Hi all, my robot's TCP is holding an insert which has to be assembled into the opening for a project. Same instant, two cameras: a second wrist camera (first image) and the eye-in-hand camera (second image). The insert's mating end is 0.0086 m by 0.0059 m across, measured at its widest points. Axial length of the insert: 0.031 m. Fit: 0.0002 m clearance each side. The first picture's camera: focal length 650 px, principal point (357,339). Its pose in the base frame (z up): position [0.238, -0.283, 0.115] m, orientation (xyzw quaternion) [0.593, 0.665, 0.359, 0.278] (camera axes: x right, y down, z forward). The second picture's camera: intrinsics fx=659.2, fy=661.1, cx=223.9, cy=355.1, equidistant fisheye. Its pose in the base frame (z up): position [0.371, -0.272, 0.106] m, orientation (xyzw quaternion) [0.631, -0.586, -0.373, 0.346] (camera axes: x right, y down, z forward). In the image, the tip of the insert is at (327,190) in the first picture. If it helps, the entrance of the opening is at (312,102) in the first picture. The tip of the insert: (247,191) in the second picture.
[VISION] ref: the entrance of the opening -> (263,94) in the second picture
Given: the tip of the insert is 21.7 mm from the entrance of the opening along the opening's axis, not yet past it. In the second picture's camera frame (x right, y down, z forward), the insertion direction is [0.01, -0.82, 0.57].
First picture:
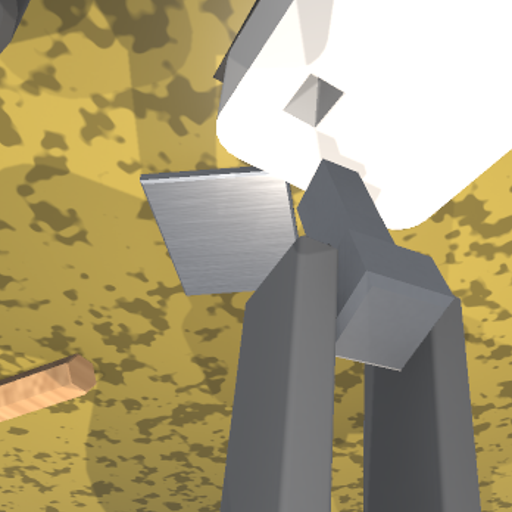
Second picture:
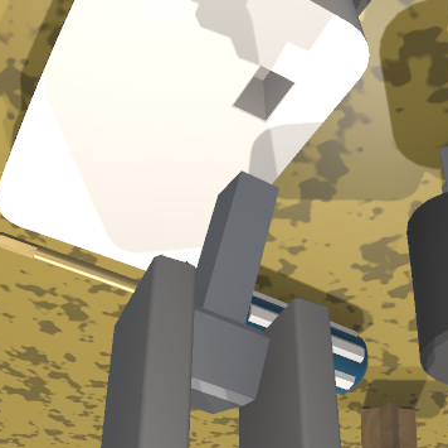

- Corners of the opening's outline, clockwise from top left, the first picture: (310,73), (344,93), (314,129), (282,111)
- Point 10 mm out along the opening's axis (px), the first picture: (310,145)
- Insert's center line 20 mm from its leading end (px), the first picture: (362,272)
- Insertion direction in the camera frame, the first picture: [0.01, -0.86, 0.51]
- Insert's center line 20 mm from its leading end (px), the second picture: (213,318)
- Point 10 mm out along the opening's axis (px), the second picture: (265,129)
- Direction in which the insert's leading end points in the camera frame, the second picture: [0.24, -0.93, 0.29]
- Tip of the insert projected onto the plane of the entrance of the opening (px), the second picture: (245,107)
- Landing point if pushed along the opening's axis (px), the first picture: (331,91)
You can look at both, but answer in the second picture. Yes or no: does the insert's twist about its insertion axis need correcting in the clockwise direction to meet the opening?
Yes
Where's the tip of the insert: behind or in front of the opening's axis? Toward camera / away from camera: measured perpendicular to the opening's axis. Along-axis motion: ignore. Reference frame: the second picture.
Behind
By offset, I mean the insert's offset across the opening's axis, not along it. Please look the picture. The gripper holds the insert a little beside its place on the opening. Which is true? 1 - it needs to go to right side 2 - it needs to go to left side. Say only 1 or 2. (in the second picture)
1
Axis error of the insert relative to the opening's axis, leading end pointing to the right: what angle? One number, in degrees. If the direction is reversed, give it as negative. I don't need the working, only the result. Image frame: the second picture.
+15
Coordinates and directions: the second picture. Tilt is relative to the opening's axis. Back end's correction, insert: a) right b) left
a
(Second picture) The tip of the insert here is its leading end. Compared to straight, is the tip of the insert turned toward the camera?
Yes
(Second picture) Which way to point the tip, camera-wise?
Away from the camera.
